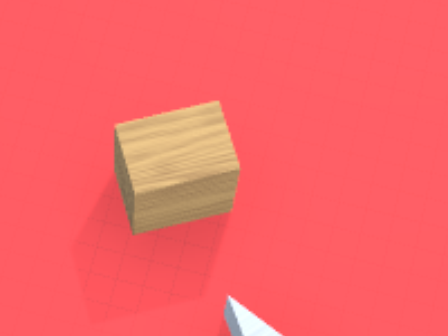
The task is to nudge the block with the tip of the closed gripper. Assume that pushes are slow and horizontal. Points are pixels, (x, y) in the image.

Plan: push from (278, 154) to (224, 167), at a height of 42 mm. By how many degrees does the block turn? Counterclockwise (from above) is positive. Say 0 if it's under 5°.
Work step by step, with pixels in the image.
In the image, it goes mostly left.
The center of mass is at (174, 169). Projected to the push's height, it's at (176, 156).
The push's line passes below the center of mass.
Pushing left, below the center of mass, turns it clockwise.
Answer: -21
